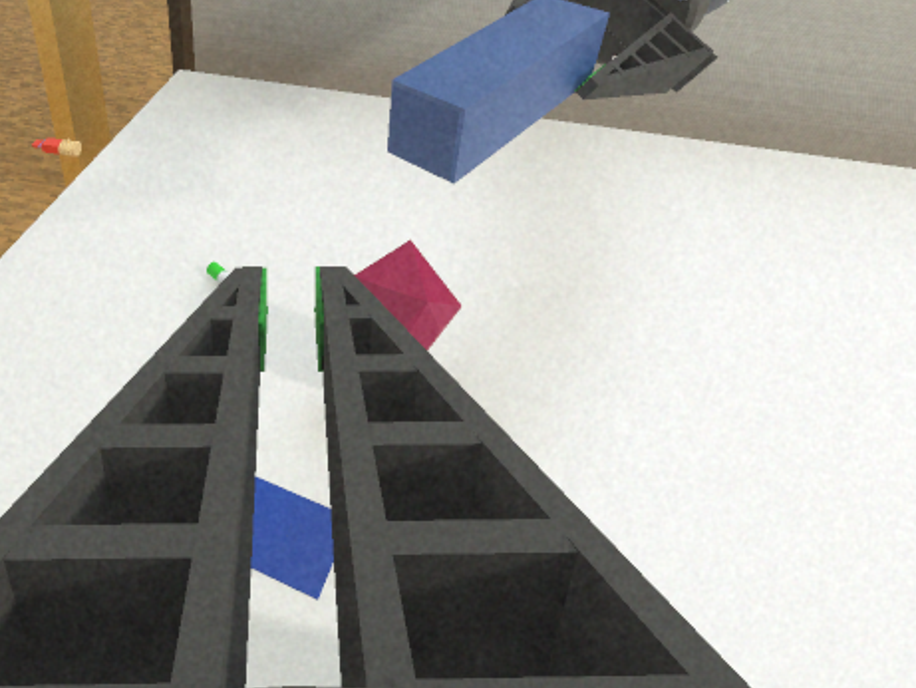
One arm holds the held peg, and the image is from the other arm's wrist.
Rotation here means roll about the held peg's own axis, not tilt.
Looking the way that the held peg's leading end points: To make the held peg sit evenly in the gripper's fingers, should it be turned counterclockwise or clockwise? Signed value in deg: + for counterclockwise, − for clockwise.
27
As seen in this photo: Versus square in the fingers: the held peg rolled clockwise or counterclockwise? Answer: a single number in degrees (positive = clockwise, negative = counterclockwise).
-27
